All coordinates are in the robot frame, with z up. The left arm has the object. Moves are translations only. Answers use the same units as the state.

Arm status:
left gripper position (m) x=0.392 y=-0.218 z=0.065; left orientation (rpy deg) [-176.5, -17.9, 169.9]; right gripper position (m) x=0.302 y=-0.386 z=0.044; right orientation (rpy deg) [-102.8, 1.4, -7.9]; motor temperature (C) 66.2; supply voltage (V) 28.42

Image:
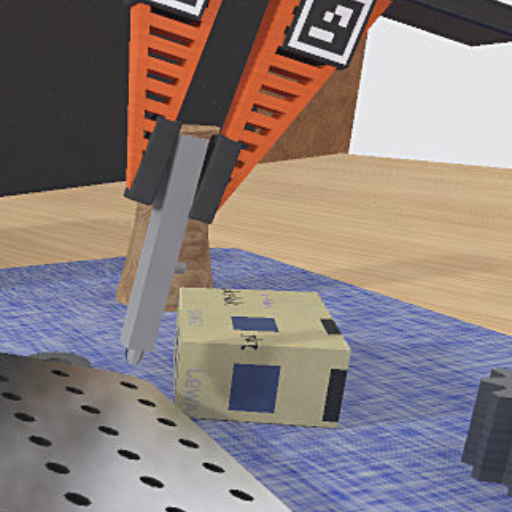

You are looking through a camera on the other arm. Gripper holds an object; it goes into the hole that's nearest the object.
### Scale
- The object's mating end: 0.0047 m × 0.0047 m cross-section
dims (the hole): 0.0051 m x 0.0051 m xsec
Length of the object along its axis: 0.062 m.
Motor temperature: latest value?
66.2 C
